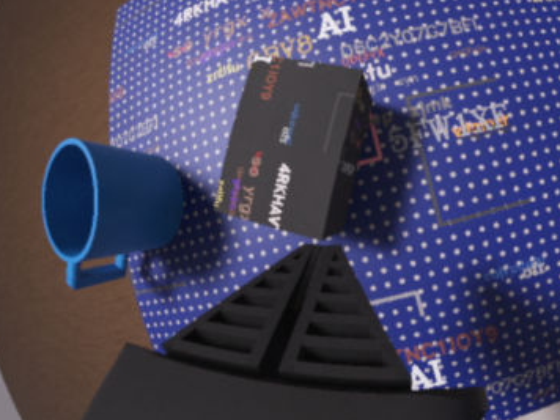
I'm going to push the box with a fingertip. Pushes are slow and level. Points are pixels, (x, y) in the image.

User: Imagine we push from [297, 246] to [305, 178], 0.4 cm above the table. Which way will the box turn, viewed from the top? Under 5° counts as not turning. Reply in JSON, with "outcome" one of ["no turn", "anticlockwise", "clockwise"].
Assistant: {"outcome": "no turn"}

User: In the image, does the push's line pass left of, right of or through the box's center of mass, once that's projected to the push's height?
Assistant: Through it

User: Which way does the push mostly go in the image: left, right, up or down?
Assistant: up
